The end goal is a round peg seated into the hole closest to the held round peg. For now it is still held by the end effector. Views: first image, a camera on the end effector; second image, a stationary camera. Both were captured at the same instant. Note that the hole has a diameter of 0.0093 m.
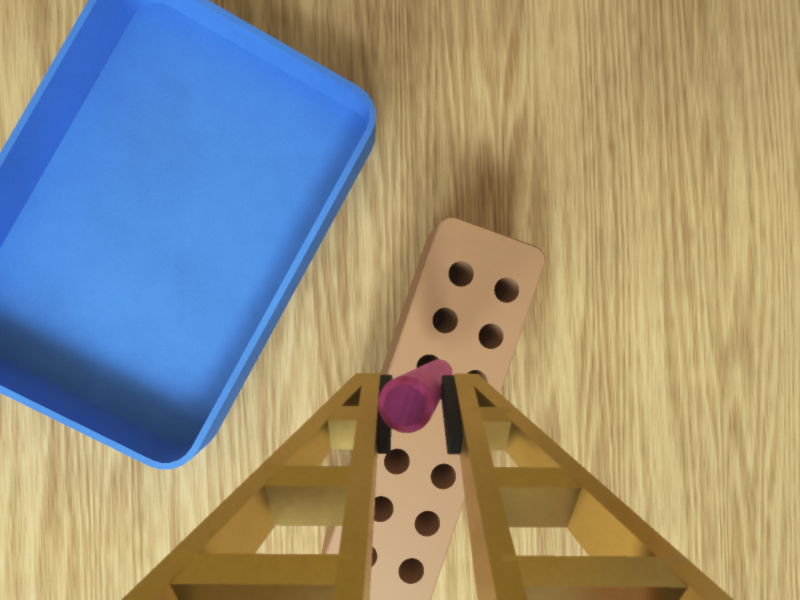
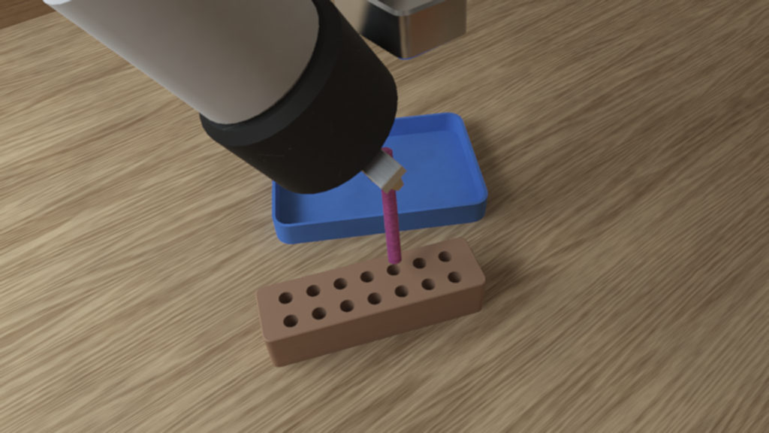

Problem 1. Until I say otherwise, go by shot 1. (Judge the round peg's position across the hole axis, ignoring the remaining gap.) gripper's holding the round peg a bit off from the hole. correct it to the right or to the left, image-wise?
to the left

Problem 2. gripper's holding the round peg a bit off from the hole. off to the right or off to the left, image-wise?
to the right

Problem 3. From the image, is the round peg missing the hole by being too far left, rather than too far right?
No

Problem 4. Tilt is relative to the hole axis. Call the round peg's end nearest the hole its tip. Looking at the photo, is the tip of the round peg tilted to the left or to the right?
To the right.

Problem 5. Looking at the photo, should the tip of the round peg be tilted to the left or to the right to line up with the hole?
To the left.

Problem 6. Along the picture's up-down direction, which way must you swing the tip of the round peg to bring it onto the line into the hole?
Upward

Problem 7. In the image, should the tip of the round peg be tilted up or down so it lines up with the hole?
up
